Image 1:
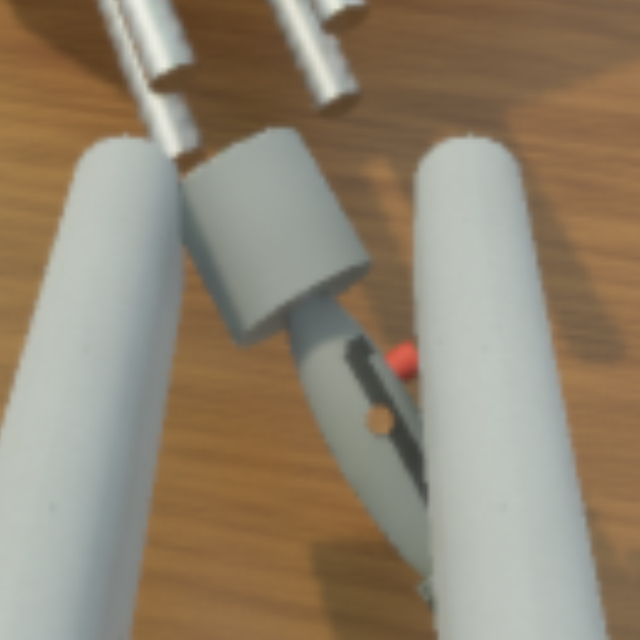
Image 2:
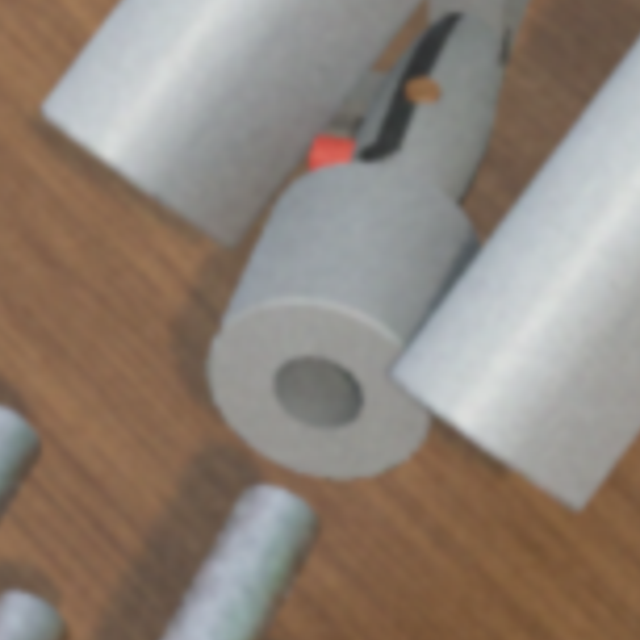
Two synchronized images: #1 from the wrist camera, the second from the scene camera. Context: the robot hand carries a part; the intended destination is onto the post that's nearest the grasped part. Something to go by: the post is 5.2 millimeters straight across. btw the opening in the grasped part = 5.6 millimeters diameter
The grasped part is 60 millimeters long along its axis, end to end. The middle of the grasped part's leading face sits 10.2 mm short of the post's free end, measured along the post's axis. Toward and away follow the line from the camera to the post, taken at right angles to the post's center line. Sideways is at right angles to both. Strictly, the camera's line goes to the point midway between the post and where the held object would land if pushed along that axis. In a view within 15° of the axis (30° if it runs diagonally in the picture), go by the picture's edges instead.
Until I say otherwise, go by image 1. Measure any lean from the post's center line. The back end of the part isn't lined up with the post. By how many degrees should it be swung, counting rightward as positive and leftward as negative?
-7°
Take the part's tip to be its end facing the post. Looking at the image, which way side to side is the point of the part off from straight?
Left
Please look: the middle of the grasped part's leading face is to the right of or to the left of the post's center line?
Right
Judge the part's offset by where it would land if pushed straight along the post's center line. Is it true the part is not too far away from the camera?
No
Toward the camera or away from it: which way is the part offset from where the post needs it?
Away
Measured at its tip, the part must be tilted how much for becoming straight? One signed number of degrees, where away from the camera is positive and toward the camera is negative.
+10°
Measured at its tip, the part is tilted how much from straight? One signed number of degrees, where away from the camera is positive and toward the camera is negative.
-10°
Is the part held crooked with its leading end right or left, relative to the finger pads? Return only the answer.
Left
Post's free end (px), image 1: (173, 80)
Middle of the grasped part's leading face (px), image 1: (230, 168)
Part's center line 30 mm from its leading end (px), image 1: (398, 473)
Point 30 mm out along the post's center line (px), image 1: (289, 374)
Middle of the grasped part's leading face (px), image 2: (318, 392)
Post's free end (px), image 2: (280, 516)
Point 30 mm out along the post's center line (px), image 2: (468, 169)
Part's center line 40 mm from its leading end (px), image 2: (471, 23)
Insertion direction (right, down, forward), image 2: [-0.34, 0.68, -0.65]
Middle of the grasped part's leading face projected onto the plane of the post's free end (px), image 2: (249, 517)
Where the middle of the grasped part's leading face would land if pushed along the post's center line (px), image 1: (193, 77)
